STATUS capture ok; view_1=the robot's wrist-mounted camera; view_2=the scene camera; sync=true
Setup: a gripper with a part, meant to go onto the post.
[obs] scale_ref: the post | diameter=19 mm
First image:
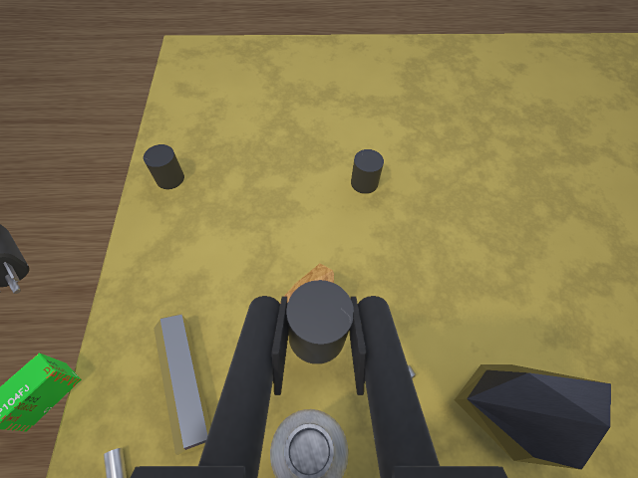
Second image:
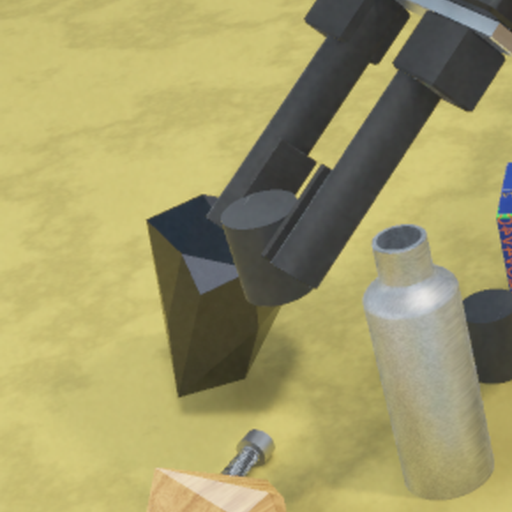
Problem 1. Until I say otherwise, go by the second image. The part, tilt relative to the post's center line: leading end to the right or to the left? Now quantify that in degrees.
right, 2 degrees
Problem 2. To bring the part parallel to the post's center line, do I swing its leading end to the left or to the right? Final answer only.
left
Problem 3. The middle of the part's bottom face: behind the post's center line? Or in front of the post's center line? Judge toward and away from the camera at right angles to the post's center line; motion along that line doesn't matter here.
in front
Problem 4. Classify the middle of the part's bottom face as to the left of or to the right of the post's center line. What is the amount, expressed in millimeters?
left, 40.4 mm
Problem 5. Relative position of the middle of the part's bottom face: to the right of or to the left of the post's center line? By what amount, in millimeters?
left, 40.4 mm
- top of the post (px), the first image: (309, 450)
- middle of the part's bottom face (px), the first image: (316, 335)
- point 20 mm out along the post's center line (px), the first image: (309, 450)
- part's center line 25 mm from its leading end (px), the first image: (319, 314)
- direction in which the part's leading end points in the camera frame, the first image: [-0.05, 0.52, 0.85]
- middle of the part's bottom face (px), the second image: (282, 286)
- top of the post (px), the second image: (398, 238)
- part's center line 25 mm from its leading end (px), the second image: (262, 221)
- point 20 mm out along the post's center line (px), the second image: (387, 187)
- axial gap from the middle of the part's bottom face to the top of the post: 1.5 mm
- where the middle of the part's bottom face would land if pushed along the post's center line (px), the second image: (283, 290)
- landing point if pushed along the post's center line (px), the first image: (316, 336)
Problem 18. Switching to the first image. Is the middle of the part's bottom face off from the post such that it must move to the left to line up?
yes
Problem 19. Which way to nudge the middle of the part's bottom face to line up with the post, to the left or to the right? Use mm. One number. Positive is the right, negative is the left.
-2.7
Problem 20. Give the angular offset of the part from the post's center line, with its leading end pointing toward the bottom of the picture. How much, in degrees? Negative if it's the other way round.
1
